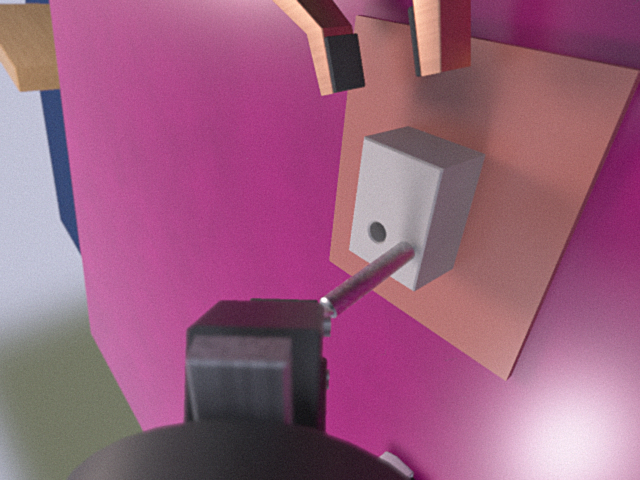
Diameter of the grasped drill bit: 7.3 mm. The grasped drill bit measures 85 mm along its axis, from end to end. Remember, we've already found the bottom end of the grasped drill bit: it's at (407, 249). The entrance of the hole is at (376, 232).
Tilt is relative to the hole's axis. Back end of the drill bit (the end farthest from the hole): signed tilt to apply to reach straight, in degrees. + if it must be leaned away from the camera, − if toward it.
-8°
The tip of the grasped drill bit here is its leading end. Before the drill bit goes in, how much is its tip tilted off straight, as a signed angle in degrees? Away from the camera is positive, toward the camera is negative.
-8°
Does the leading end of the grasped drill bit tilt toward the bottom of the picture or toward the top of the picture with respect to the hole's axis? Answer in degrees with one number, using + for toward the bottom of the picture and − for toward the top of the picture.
-8
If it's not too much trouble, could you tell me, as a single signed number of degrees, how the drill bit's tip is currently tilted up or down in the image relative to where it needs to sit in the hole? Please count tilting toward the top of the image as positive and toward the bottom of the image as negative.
+8°
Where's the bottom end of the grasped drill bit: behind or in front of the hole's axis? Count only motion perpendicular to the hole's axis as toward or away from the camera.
in front
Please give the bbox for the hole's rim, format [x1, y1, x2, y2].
[368, 221, 385, 243]
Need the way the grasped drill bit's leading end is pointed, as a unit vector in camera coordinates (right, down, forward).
[0.74, -0.47, 0.49]
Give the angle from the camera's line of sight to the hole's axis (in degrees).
46
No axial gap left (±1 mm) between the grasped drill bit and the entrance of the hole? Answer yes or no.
yes
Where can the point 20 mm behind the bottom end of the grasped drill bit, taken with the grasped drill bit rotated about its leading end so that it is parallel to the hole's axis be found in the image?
(368, 269)
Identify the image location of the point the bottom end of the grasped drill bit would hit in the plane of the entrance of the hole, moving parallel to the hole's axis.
(409, 248)
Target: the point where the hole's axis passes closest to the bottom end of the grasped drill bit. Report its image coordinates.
(375, 233)
